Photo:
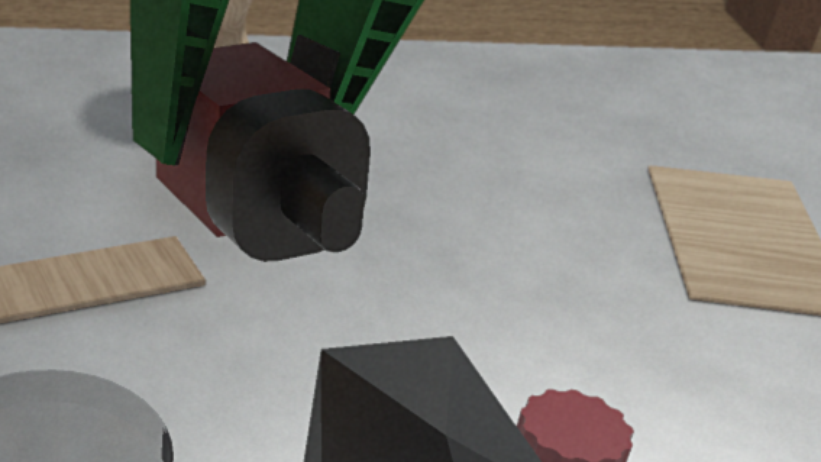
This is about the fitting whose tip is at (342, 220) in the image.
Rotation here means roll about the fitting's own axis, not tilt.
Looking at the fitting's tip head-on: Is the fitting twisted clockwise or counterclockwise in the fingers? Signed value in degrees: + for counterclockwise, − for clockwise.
17

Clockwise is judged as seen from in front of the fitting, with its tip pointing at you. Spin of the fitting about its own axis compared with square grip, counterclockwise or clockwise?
counterclockwise

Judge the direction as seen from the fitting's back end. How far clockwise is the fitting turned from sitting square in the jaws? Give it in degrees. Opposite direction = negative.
17

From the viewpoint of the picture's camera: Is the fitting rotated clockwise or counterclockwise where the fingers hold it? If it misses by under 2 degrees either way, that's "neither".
counterclockwise
